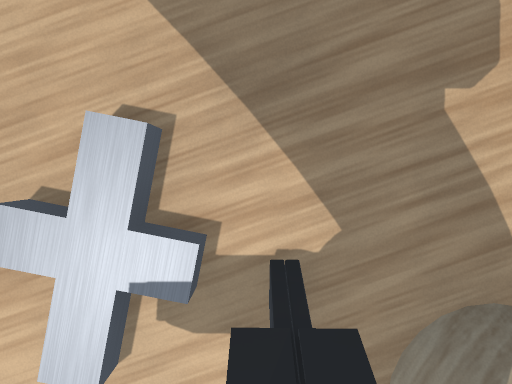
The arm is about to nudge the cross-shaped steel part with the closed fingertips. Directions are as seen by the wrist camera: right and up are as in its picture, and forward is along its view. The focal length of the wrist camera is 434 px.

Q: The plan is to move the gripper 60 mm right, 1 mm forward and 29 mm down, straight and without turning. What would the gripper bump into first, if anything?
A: The cone

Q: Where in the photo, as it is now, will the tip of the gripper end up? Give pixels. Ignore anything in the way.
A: [452, 361]
